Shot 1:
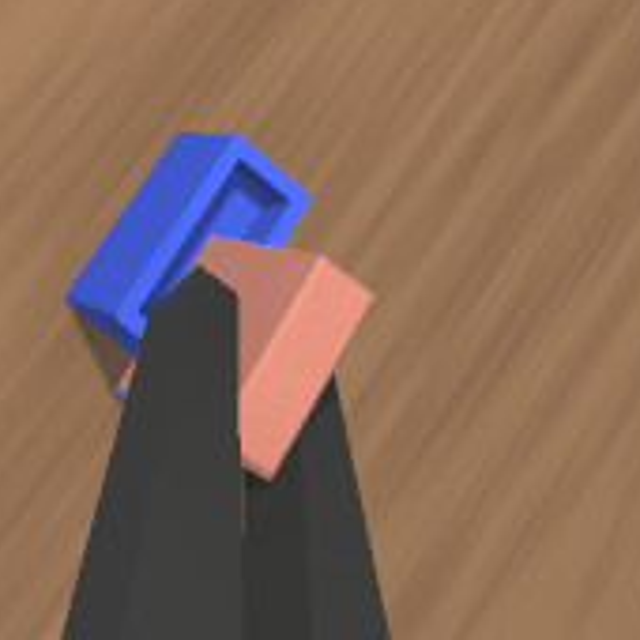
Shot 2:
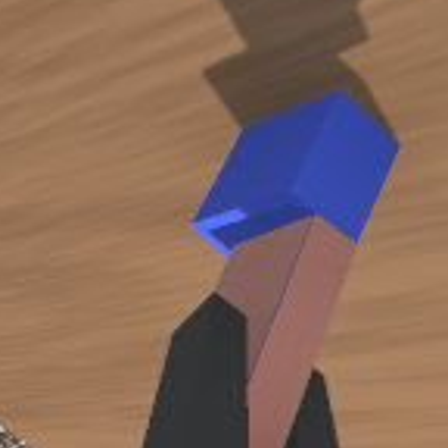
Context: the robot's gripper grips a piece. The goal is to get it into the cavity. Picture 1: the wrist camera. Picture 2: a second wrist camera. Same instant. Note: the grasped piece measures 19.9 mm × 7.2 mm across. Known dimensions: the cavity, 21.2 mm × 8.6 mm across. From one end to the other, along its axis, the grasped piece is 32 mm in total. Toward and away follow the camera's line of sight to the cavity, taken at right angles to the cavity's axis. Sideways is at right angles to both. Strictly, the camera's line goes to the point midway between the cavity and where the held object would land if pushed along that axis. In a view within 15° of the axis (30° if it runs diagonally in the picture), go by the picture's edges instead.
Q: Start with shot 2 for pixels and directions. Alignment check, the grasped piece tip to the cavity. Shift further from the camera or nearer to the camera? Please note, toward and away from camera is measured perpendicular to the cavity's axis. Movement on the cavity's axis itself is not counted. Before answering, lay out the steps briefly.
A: Shot 2: leading end at [294, 242], cavity at [269, 236]
Shot 1: leading end at [187, 329], cavity at [216, 255]
Let g be the gap along the axis, d the offset away from shot 2's camera, and s the offset to the right in shot 2
s ≈ 3.4 mm
In shot 2 it looks -0.9 mm out along the axis: 0.89 g + 0.45 d = -0.9
In shot 1 it looks 8.6 mm across the axis (down is positive): -1.0 d + 0.04 s = 8.6
Solving: g = 3.3 mm, d = -8.5 mm
Final answer: further
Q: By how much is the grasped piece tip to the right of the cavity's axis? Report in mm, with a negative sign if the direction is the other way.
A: 3.4
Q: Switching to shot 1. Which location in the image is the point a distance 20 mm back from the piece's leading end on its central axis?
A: [251, 350]
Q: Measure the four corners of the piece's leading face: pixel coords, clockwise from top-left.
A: [210, 241], [251, 271], [162, 419], [119, 388]
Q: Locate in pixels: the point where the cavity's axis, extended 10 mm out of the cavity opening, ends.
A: [252, 263]
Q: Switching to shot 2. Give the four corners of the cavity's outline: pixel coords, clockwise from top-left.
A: [207, 230], [291, 203], [336, 242], [249, 266]
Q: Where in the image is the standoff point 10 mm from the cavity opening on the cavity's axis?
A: [239, 297]
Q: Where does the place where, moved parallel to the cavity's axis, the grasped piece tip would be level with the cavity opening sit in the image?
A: [304, 222]
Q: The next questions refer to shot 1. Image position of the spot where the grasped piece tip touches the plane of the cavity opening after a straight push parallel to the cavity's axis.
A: [176, 325]
